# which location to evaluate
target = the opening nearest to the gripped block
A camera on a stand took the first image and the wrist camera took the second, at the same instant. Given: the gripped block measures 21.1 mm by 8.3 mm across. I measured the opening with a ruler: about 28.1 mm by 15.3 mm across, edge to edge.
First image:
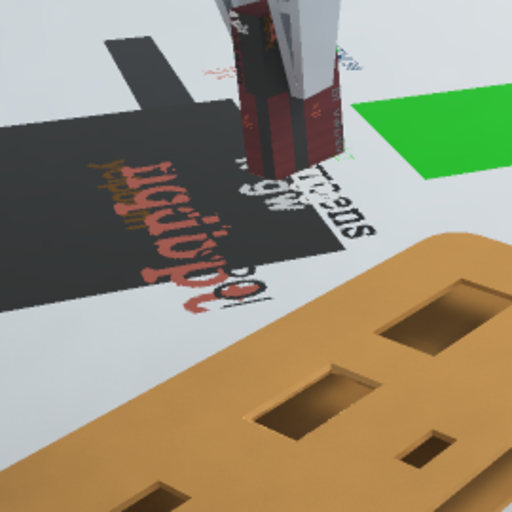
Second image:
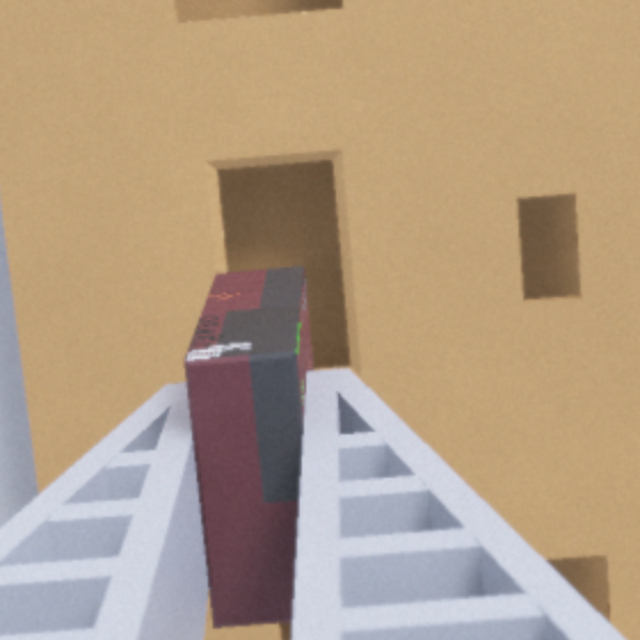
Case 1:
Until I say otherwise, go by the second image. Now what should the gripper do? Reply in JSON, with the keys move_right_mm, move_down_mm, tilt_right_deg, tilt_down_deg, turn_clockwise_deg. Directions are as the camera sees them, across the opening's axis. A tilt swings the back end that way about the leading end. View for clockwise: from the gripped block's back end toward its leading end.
{"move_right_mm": -0.7, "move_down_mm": 1.3, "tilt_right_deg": 0, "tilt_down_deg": 0, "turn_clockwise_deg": 0}
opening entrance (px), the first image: [314, 400]
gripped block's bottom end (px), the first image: [297, 163]
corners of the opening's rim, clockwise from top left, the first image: [249, 416], [330, 366], [376, 385], [296, 437]
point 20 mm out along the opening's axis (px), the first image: [307, 329]
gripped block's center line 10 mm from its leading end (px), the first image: [293, 119]
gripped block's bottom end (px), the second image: [270, 377]
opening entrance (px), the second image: [284, 271]
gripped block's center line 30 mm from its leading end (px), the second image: [256, 473]
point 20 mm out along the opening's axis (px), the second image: [279, 301]
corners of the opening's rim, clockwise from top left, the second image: [215, 170], [332, 160], [351, 369], [237, 378]
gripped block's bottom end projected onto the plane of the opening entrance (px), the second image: [289, 261]
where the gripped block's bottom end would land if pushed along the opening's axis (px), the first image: [320, 399]
